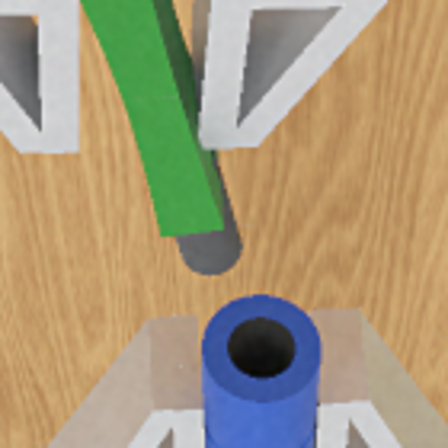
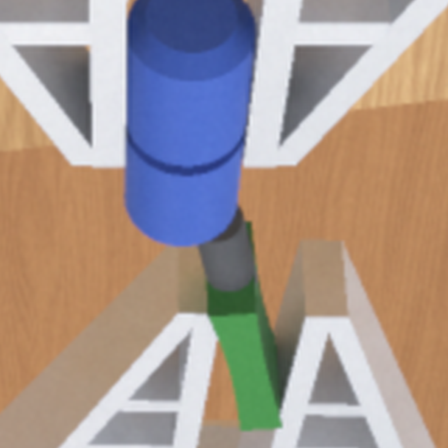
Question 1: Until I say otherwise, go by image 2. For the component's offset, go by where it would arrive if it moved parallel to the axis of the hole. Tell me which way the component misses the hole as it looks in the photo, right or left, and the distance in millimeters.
Right, 3.5 millimeters
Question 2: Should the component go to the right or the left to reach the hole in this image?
The left
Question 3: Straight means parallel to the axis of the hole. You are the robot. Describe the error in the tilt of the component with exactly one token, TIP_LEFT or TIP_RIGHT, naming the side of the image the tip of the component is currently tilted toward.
TIP_LEFT
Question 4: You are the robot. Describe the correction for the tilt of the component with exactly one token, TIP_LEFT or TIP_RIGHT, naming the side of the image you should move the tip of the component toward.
TIP_RIGHT
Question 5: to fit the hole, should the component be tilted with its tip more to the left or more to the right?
right
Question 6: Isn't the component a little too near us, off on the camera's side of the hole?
No
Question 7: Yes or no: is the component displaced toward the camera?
No
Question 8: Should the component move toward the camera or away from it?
toward
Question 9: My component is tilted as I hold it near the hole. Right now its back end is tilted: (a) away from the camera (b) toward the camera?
a
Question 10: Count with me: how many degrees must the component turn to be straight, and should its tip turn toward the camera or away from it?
3 degrees, away from the camera.
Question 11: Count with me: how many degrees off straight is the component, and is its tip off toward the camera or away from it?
3 degrees, toward the camera.
